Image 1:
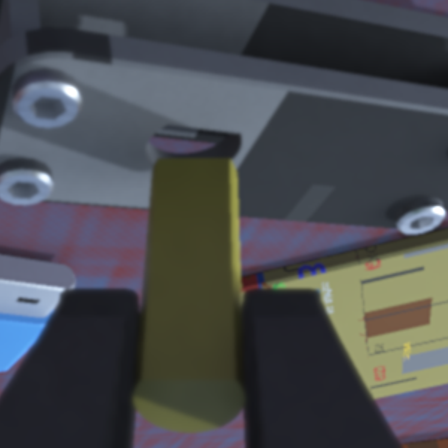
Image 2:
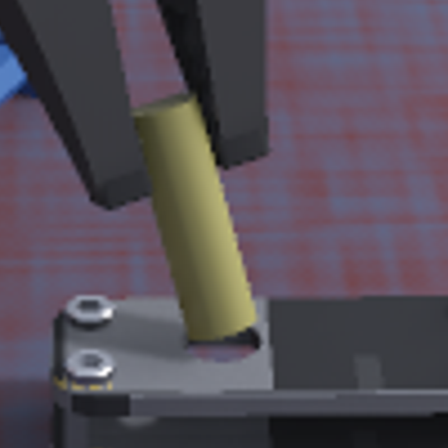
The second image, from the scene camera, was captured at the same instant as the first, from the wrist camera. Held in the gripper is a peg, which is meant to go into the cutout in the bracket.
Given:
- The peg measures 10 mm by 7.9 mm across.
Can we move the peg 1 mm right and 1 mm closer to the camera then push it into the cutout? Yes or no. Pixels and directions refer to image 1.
No. Tilt the peg's back end 7° right and 20° farther from the camera, pivoting on its leading end. Turn it 20° clockwise, as seen from its back end. Then make that move, and push it straight in.
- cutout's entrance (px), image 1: (194, 148)
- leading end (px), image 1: (194, 178)
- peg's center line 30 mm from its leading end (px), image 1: (189, 375)
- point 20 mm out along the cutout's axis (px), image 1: (221, 300)
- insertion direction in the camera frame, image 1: [-0.15, -0.91, 0.38]
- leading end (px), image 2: (222, 326)
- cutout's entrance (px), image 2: (221, 340)
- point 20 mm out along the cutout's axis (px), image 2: (222, 216)
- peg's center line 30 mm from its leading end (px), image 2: (166, 123)
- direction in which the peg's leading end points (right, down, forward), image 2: [0.25, 0.91, 0.34]
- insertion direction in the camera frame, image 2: [-0.02, 0.82, 0.57]
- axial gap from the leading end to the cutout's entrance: 3 mm
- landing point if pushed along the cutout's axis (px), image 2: (222, 346)
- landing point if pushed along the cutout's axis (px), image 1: (190, 156)
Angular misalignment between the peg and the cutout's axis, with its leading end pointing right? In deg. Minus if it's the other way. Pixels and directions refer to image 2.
15
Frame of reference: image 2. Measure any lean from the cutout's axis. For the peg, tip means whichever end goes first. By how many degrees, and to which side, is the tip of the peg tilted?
15° to the right
